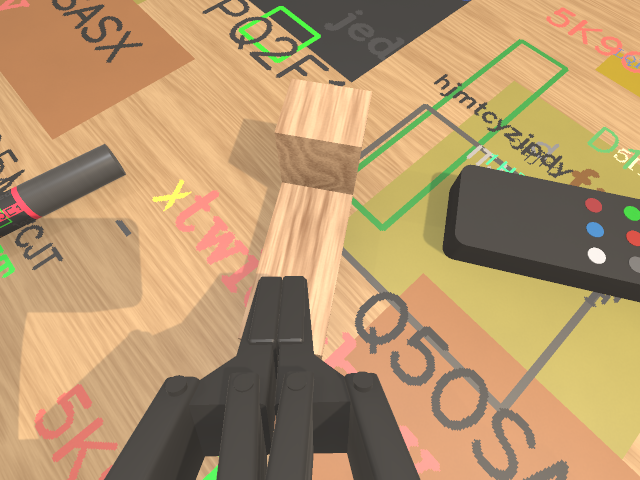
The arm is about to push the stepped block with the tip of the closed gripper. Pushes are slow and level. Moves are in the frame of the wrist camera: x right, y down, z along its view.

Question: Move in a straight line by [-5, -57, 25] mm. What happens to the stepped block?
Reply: It slides, and turns clockwise by about 5° (seen from above).
